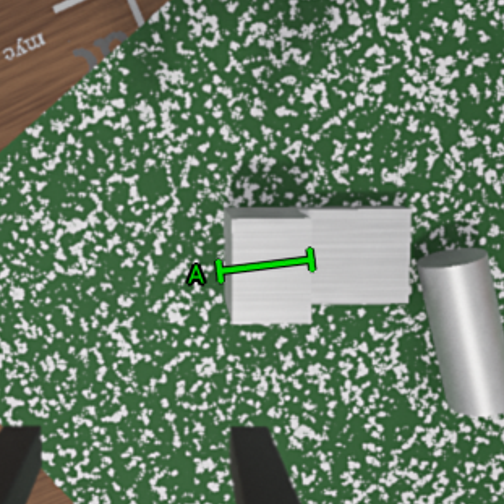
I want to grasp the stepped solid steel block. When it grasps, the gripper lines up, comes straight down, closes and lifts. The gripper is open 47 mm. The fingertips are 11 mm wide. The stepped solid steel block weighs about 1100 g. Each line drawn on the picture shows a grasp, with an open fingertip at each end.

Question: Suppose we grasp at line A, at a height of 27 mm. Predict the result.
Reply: It's held firmly, and lifts cleanly.
